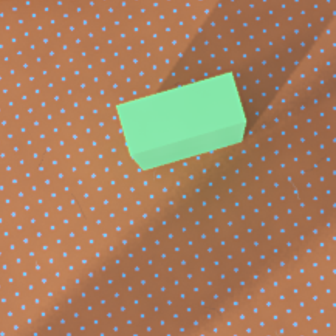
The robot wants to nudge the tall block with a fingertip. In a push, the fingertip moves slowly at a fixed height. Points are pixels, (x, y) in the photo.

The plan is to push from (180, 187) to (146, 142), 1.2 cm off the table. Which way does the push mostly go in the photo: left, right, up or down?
up

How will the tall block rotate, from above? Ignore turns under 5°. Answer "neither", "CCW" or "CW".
CW
